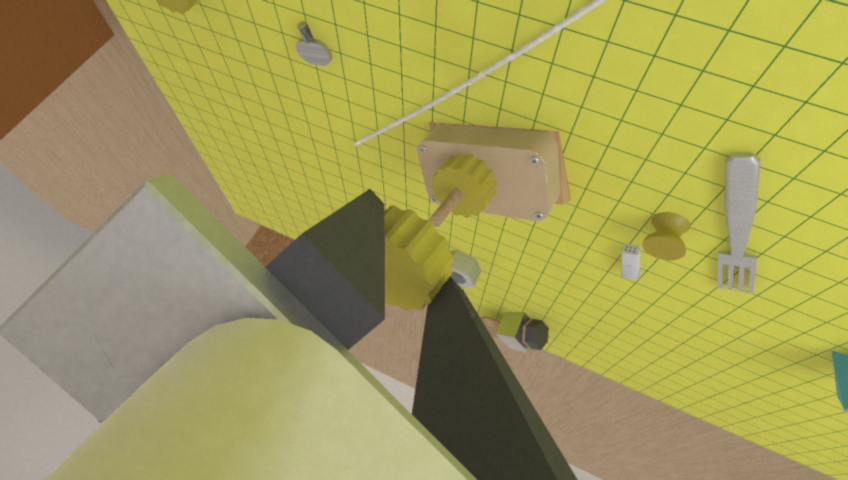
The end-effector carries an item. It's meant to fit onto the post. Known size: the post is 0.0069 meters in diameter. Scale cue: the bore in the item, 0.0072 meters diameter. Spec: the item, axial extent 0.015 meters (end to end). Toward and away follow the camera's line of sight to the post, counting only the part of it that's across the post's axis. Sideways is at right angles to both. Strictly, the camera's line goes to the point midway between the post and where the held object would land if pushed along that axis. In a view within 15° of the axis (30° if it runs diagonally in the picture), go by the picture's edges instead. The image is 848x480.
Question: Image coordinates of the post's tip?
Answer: [434, 221]
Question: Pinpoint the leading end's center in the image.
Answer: [410, 245]
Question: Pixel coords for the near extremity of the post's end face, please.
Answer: [437, 218]
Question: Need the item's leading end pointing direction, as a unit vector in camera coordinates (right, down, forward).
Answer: [0.51, -0.61, 0.61]
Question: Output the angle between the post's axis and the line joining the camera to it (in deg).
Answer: 50°
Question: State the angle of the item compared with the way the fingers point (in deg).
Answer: 43°
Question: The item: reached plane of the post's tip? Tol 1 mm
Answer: no
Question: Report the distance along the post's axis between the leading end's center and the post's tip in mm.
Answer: 68.9 mm
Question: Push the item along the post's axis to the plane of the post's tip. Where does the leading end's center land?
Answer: [491, 146]
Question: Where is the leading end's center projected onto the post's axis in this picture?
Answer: [361, 312]
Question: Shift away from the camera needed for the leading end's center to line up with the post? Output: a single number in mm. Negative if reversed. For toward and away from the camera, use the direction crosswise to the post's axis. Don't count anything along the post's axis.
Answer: +63.8
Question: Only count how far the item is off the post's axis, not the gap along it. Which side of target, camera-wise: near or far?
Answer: Near.
